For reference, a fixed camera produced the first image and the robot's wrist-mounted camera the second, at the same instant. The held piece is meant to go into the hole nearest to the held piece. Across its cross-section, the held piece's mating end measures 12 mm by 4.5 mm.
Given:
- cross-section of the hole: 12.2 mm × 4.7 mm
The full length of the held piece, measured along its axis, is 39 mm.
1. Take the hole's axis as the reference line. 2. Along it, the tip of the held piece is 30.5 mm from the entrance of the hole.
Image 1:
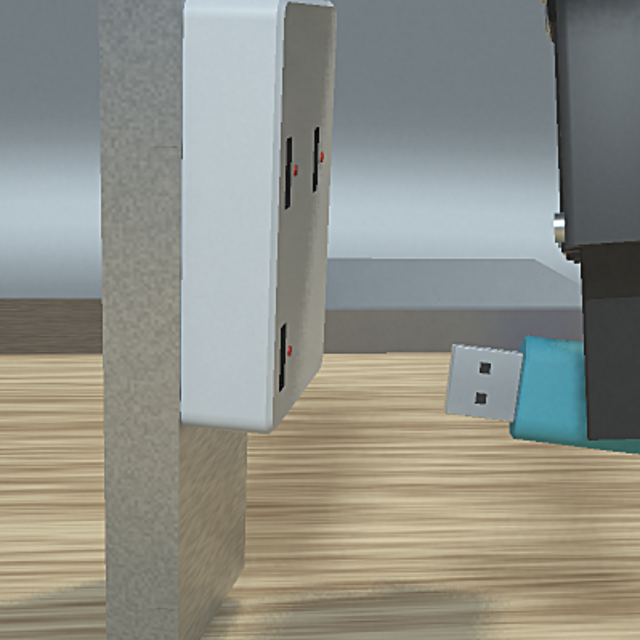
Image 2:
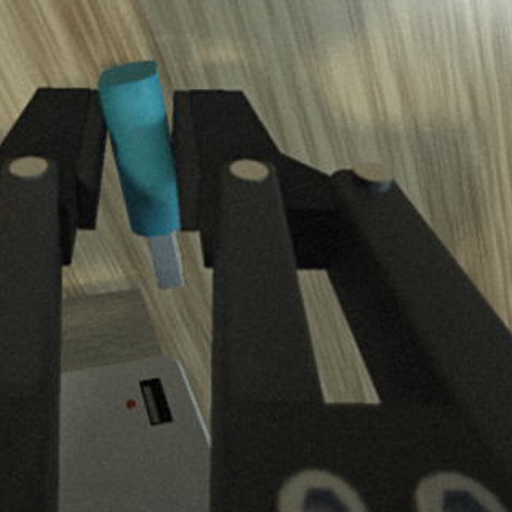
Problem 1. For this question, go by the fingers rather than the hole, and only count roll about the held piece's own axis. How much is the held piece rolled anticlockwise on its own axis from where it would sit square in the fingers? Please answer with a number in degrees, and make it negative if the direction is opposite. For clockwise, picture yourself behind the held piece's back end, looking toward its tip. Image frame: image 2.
-1

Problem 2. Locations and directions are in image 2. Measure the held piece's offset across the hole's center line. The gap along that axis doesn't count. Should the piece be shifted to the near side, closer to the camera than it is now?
Yes

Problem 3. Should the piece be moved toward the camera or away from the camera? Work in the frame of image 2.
toward the camera

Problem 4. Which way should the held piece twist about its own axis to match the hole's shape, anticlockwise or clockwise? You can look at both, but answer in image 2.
Anticlockwise

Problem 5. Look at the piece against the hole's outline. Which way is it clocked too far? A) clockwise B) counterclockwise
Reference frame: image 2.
A

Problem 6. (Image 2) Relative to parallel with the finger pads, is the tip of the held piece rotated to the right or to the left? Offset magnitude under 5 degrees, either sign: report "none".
Right

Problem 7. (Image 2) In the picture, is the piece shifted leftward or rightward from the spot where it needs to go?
It's shifted rightward.

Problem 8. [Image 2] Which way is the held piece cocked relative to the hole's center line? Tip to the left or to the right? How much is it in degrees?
Right, 10 degrees

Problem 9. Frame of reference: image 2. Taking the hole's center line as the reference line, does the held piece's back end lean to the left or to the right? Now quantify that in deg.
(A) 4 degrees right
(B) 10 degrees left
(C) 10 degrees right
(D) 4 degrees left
B

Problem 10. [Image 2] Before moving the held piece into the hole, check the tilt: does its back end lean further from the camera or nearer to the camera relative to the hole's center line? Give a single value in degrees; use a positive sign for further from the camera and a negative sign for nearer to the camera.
3

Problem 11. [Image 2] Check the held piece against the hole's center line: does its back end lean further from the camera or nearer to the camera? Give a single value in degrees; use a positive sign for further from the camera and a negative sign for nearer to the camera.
3
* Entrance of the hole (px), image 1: (282, 357)
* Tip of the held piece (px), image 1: (448, 378)
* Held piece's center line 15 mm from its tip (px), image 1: (534, 389)
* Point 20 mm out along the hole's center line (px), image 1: (391, 366)
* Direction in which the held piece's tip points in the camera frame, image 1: [-0.99, -0.12, 0.04]
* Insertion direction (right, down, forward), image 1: [-0.97, -0.09, 0.21]
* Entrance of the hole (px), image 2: (155, 400)
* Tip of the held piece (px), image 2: (170, 271)
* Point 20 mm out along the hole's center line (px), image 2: (153, 321)
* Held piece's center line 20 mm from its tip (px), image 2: (149, 174)
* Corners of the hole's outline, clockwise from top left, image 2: (138, 380), (159, 377), (174, 421), (150, 426)
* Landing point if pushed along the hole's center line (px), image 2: (172, 396)
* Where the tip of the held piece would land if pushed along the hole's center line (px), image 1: (278, 364)

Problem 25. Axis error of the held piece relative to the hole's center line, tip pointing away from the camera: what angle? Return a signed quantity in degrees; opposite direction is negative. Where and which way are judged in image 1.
-10
